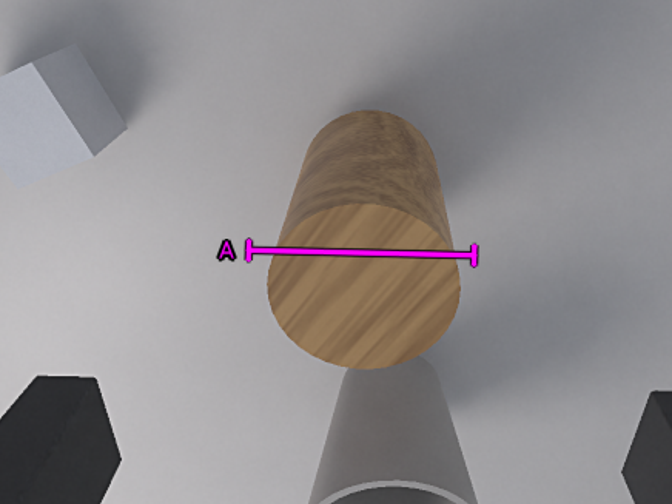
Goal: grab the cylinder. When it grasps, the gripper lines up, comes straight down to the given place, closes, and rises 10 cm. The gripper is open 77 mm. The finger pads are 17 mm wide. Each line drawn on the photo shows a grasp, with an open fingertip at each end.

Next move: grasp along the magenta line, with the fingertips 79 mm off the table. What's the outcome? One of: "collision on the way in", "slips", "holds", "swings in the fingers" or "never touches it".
holds
